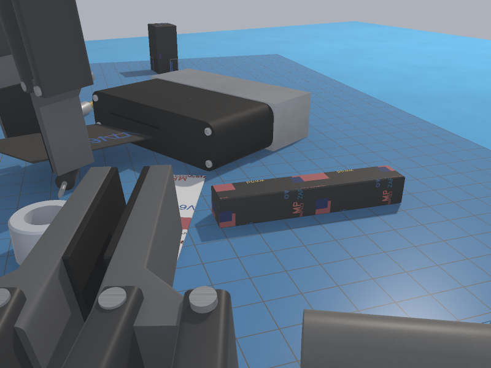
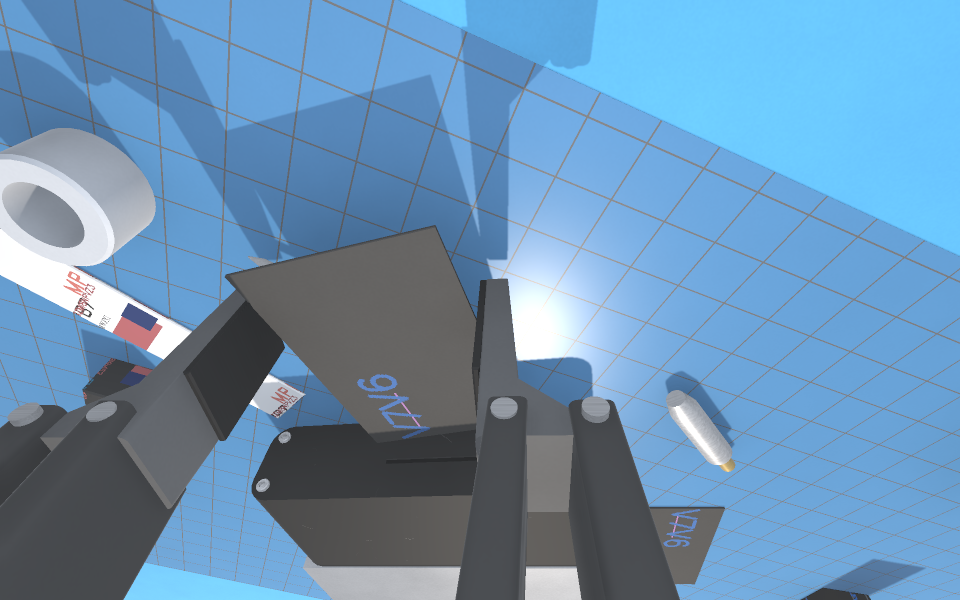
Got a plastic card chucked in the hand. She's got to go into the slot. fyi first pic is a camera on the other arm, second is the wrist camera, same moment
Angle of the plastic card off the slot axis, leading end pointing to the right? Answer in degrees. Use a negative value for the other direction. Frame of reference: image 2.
8

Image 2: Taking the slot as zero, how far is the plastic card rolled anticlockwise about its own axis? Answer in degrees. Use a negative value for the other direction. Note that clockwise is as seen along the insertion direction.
2

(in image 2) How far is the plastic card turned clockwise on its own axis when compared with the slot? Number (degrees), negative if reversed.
-2

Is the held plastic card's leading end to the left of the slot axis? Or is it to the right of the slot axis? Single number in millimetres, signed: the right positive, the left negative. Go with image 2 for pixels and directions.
-1

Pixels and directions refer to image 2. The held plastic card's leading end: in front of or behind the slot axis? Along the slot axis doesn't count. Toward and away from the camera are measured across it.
Behind

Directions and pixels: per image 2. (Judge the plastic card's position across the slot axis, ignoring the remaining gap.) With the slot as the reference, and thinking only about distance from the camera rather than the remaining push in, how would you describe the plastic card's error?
Further from the camera than the target

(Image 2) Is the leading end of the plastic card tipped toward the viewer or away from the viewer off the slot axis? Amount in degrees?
Away, 4°

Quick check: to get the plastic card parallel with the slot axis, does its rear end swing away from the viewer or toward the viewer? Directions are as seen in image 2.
Away
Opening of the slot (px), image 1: (133, 120)
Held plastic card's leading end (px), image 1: (123, 130)
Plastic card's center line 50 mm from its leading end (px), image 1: (60, 142)
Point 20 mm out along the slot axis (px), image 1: (108, 127)
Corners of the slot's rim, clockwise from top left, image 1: (110, 112), (158, 127), (158, 129), (110, 114)
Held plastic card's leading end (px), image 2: (447, 432)
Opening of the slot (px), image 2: (457, 458)
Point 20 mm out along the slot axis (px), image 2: (446, 425)
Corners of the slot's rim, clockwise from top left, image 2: (388, 459), (531, 454), (531, 457), (387, 463)
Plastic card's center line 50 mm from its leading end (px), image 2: (389, 347)
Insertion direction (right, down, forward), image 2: [0.17, 0.77, 0.61]
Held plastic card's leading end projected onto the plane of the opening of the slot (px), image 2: (452, 448)
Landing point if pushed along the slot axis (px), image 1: (135, 127)

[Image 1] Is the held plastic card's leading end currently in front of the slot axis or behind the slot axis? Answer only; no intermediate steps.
In front

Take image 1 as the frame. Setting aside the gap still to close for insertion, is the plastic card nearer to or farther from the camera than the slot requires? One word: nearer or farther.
nearer
